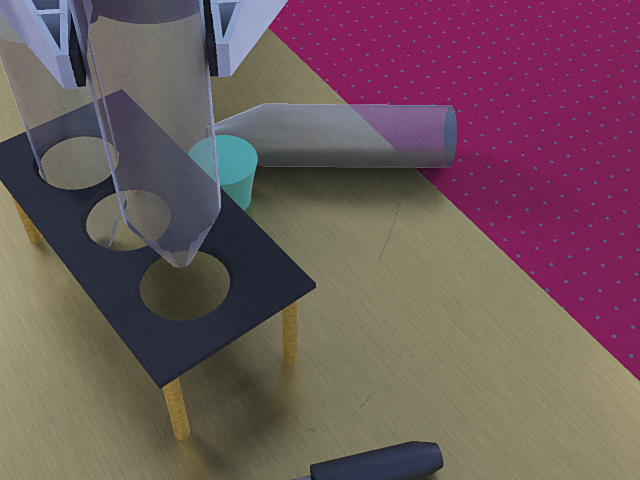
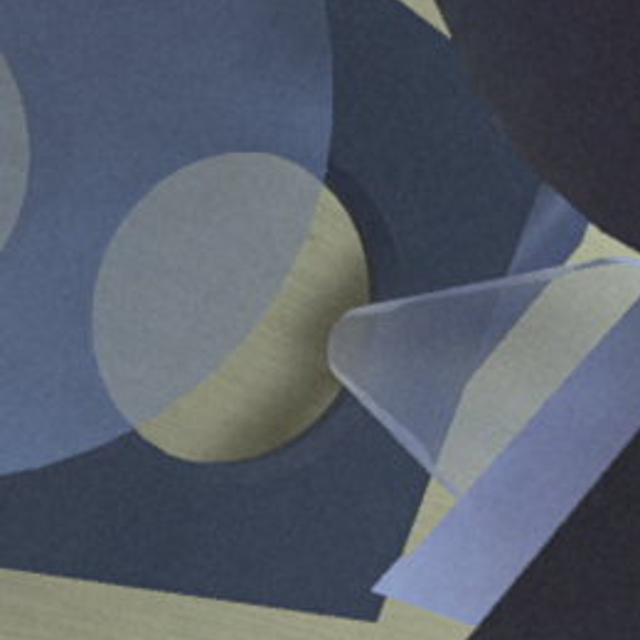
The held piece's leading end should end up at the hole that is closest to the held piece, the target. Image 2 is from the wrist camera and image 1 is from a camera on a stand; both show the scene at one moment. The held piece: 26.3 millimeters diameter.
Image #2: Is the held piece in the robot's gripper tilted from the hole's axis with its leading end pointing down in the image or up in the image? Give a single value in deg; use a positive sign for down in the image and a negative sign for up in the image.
0
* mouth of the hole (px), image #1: [184, 280]
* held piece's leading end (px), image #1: [180, 258]
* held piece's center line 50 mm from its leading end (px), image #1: [159, 130]
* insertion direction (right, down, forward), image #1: [-0.04, 0.64, 0.77]
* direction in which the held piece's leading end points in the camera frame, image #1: [-0.04, 0.63, 0.77]
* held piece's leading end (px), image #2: [360, 345]
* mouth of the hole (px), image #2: [262, 316]
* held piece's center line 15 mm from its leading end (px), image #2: [509, 391]
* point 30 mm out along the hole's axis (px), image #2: [557, 406]
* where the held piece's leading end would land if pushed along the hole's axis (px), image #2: [261, 315]
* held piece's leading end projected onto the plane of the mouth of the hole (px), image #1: [184, 280]
